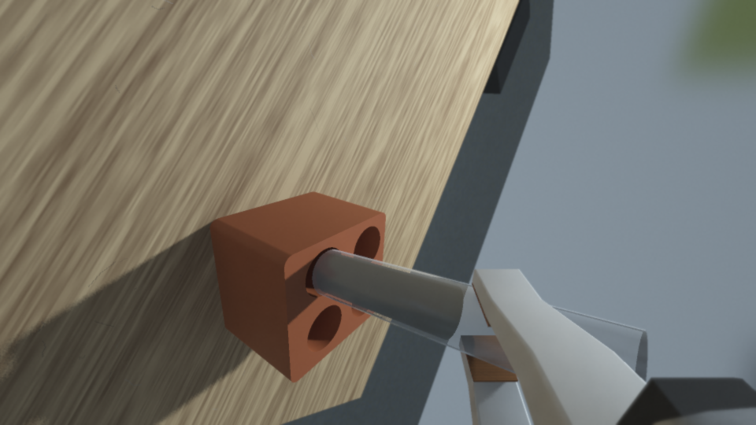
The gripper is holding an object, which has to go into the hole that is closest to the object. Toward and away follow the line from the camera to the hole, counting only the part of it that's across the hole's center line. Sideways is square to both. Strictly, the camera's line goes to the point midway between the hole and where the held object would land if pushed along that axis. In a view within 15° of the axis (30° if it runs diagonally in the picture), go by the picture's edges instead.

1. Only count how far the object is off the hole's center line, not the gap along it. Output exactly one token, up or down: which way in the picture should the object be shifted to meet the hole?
down
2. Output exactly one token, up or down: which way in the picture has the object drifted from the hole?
up
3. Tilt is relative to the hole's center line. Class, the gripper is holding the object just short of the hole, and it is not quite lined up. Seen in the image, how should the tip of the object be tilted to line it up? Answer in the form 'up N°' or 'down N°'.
up 5.3°
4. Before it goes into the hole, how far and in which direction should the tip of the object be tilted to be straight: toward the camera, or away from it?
8.2° toward the camera
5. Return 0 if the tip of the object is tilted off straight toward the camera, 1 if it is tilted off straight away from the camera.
1
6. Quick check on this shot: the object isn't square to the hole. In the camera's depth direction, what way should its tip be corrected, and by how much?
Toward the camera, 8.2°
